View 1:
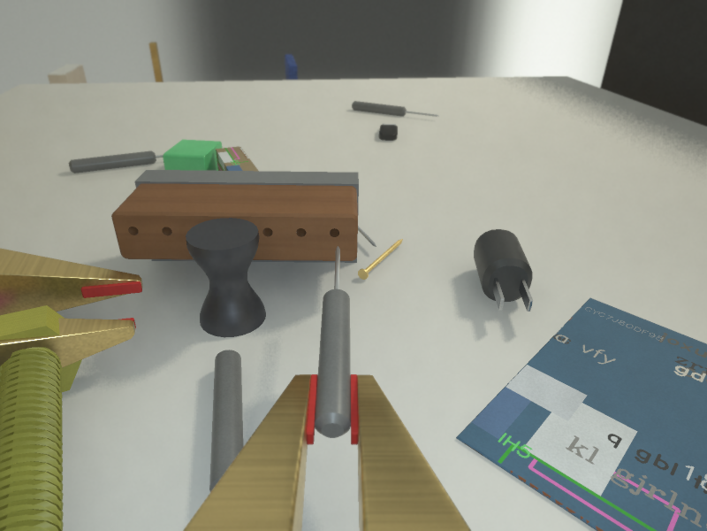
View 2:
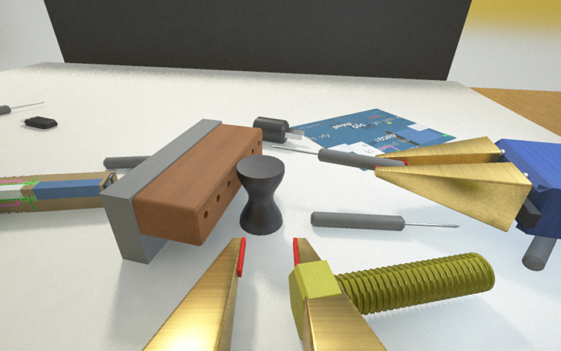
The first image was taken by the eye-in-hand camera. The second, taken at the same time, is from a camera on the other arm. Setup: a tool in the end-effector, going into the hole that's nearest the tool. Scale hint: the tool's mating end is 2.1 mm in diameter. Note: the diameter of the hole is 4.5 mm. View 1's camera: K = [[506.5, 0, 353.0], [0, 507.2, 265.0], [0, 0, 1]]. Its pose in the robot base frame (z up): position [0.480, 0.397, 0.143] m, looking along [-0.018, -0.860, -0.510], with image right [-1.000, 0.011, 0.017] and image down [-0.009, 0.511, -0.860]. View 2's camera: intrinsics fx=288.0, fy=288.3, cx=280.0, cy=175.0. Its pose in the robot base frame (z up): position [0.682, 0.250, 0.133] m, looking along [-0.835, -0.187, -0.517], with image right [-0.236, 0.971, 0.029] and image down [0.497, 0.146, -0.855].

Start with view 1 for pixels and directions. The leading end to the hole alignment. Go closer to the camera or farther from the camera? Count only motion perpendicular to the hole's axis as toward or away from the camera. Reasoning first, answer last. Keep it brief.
View 1: leading end at [338, 246], hole at [334, 232]
View 2: leading end at [270, 146], hole at [258, 143]
Let g be the gap along the axis, d the offset away from view 1's camera, and s the offset to the right in view 1
s ≈ 1.9 mm
In view 1 it looks 5.9 mm out along the axis: 0.46 g + 0.89 d - 0.01 s = 5.9
In view 2 it looks 9.3 mm out along the axis: 0.96 g + 0.11 d + 0.25 s = 9.3
Solving: g = 9.0 mm, d = 2.0 mm
Answer: Closer

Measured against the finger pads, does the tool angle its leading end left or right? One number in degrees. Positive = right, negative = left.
0

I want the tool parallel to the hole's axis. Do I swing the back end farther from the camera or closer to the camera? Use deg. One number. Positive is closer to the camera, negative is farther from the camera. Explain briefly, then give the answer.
Leading end at [338, 246]
50 mm back along its center line: [335, 316]
If it were straight, that would be at [336, 311]
The difference has a component of 4.6 px farther from the camera
At about 2.22 px/mm, that's 4.6 / 2.22 = 2.1 mm
Its back end leans asin(2.1 / 50) = 2° that way, so its leading end points closer to the camera
Answer: 2
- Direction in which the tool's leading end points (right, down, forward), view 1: [-0.01, -0.55, 0.84]
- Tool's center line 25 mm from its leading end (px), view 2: [301, 151]
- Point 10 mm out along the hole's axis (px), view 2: [271, 144]
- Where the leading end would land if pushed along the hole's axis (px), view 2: [259, 144]
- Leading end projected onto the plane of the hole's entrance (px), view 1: [338, 237]

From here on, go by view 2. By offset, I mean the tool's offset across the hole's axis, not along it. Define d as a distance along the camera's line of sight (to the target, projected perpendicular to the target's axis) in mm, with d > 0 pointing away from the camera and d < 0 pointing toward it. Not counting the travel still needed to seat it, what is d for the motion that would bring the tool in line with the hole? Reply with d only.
-2.5
